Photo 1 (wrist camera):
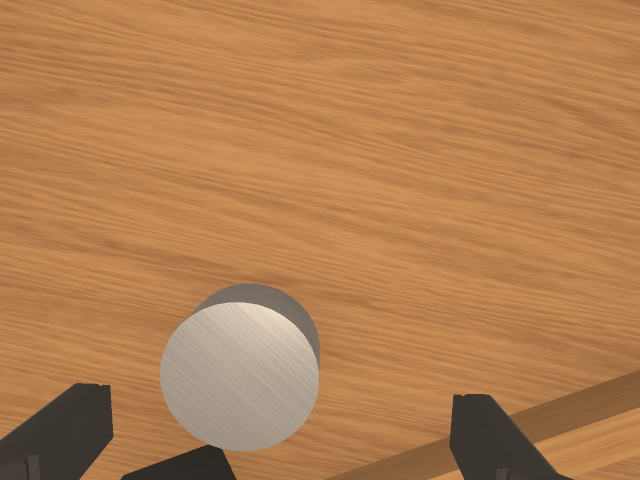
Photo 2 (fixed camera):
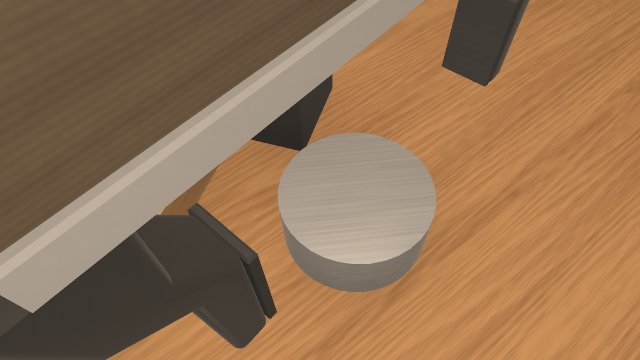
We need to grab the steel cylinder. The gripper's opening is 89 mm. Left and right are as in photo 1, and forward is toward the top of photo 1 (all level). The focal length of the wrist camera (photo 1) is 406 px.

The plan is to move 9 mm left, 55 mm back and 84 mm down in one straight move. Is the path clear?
No

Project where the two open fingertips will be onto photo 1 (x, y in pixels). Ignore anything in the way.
(192, 417) and (374, 422)
